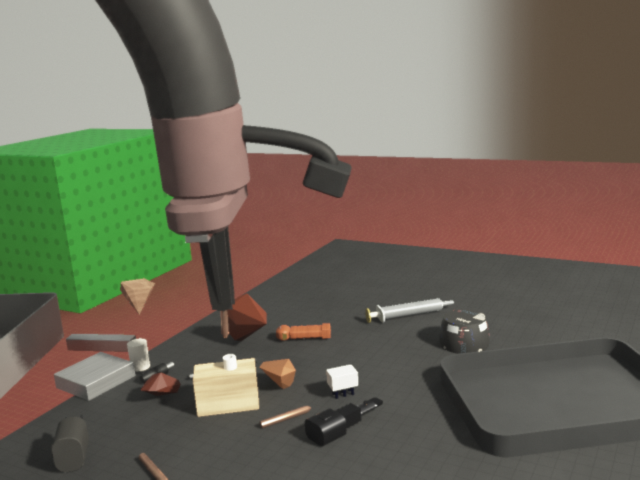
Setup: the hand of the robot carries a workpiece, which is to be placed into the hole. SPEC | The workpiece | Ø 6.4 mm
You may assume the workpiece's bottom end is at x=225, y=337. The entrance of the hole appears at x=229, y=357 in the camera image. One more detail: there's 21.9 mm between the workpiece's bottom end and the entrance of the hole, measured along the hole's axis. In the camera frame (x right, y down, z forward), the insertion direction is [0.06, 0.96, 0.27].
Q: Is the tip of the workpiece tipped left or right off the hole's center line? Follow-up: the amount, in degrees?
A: 3° left
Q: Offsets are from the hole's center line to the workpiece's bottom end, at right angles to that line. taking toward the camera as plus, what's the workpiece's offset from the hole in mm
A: +4.7 mm
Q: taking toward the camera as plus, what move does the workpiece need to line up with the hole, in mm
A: -4.7 mm
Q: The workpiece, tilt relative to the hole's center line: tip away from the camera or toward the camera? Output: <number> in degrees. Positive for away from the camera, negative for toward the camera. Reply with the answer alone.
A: -8
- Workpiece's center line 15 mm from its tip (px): x=224, y=321
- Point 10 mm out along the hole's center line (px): x=228, y=347
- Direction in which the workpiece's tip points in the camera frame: [0.04, 0.99, 0.13]
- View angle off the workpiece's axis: 75°
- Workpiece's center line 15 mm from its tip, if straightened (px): x=223, y=322
